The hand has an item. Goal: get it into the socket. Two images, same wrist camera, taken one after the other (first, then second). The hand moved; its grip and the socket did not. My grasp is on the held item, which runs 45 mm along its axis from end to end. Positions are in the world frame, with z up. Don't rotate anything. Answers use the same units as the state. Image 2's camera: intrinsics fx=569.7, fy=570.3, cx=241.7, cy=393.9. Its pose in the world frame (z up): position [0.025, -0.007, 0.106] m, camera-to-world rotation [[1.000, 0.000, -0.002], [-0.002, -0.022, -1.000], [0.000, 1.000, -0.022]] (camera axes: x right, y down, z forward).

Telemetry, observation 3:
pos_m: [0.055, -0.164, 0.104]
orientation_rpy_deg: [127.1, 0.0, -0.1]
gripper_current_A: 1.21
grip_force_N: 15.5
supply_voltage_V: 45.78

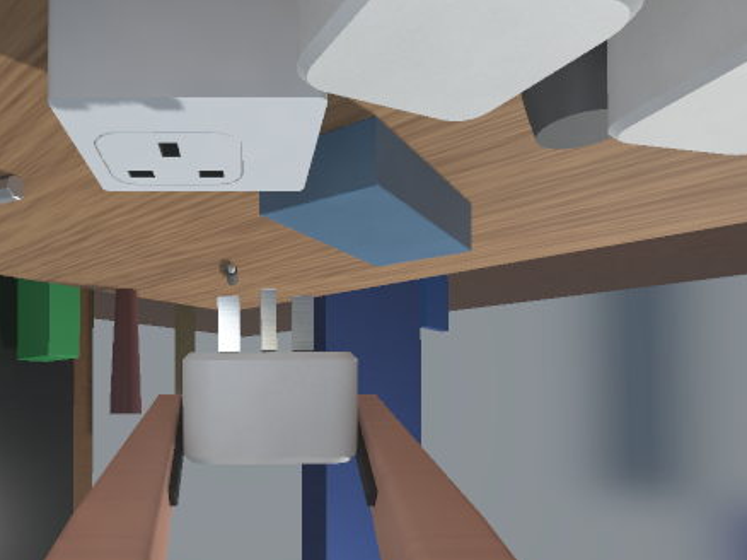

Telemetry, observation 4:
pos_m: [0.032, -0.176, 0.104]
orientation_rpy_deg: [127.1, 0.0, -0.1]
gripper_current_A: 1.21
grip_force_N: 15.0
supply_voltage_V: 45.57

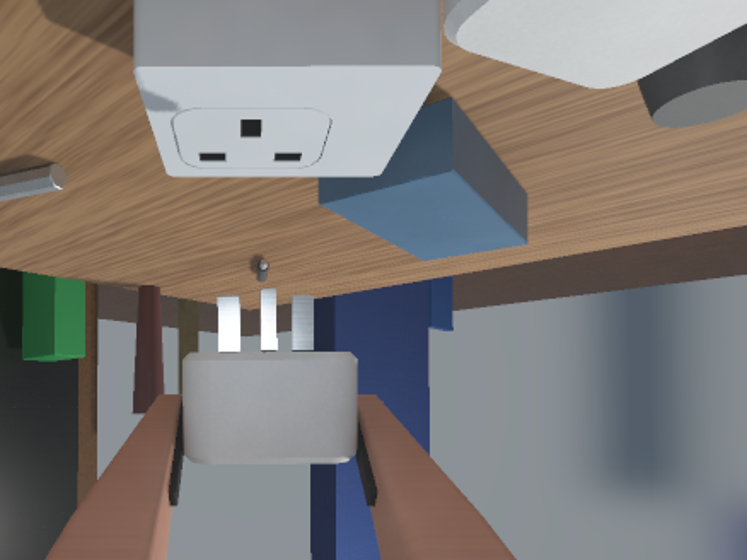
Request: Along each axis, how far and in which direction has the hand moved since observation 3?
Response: [-0.023, -0.012, 0.000]
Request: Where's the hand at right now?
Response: [0.032, -0.176, 0.104]
